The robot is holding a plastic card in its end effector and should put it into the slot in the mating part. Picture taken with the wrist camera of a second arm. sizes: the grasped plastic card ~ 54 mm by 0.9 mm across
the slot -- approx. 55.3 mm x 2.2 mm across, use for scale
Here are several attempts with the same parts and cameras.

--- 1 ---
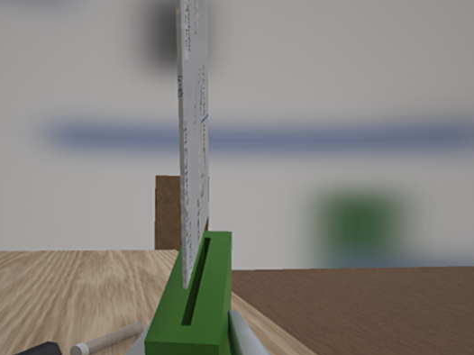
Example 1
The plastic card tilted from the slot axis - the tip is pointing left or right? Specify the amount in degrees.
0°

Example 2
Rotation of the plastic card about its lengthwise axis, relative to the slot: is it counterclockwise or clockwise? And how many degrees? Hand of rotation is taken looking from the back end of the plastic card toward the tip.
0°

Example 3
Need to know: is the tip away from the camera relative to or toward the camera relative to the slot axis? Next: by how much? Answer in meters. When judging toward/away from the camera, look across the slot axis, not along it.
0.0000 m
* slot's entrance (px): x=199, y=272
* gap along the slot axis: 0.0084 m

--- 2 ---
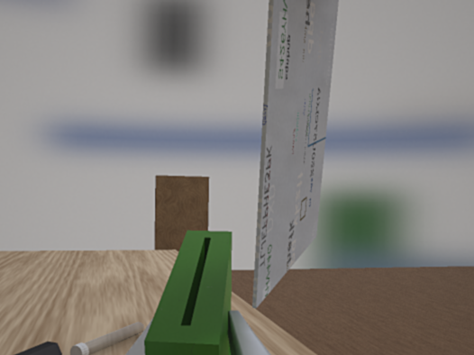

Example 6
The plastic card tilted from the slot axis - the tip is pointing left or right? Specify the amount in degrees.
left, 1°

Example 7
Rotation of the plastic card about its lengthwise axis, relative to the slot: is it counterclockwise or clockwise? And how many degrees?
clockwise, 21°
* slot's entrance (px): x=199, y=272
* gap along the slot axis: 0.0022 m

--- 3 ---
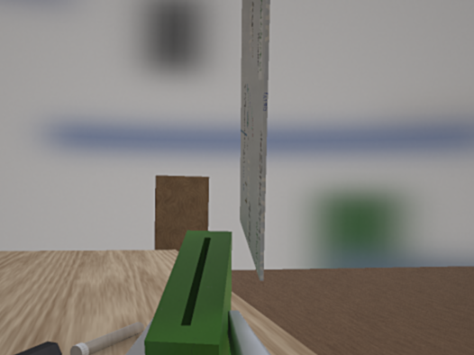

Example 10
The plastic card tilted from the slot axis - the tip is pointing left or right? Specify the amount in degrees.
0°

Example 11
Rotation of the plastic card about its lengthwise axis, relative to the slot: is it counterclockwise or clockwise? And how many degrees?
counterclockwise, 6°

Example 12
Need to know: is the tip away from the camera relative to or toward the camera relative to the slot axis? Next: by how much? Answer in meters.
away, 0.0127 m
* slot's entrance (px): x=199, y=272
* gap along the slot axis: 0.0033 m

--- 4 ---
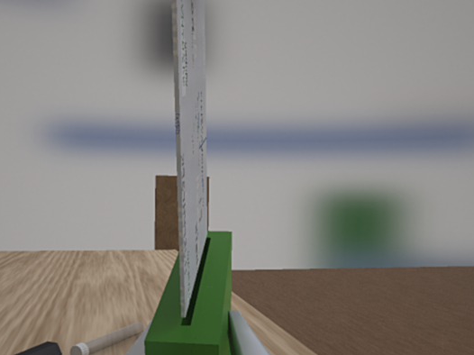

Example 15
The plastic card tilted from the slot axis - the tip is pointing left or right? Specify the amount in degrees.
0°

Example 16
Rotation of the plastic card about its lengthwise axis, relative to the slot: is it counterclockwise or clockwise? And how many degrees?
0°

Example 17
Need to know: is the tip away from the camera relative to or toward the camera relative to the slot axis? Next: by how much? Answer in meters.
away, 0.0001 m
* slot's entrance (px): x=199, y=272
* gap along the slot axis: 0.0015 m
